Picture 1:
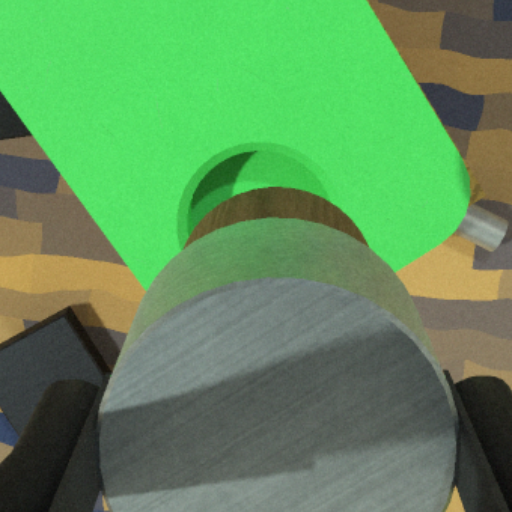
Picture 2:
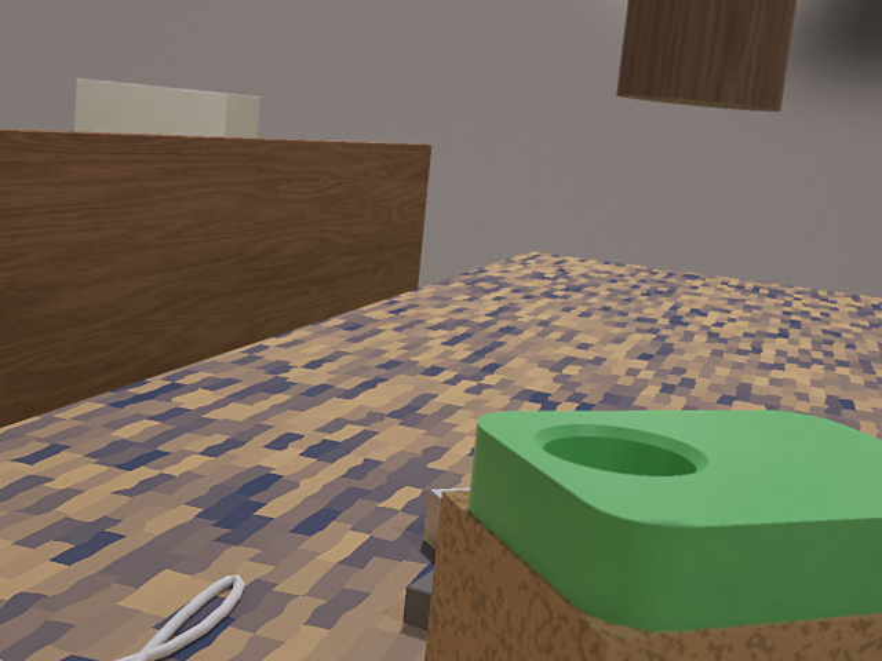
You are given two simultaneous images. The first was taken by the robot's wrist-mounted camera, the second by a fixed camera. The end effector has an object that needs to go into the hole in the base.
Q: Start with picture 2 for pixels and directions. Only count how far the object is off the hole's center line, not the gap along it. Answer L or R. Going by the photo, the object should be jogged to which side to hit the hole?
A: L
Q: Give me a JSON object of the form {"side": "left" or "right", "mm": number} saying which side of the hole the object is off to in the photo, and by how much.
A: {"side": "right", "mm": 5.5}
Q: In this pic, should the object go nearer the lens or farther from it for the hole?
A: Farther
